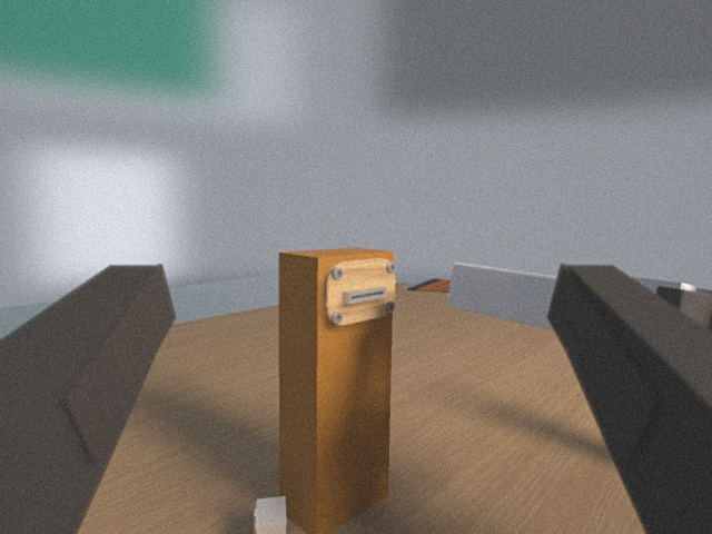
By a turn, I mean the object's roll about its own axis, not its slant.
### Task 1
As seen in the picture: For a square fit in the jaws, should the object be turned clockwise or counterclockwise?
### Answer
clockwise
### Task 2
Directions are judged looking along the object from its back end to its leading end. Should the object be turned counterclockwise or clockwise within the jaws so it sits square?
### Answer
clockwise
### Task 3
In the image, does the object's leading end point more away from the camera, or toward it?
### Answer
away
